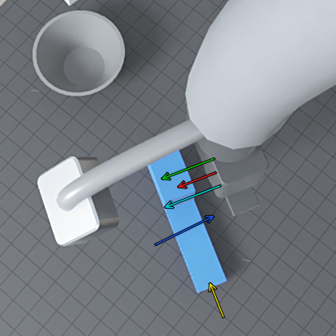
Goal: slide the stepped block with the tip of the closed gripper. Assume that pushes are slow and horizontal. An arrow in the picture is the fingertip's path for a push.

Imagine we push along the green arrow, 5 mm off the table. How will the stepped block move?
It slides, and turns counterclockwise by about 15° (seen from above).

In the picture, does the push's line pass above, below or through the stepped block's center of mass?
Above it

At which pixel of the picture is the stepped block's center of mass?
(176, 194)
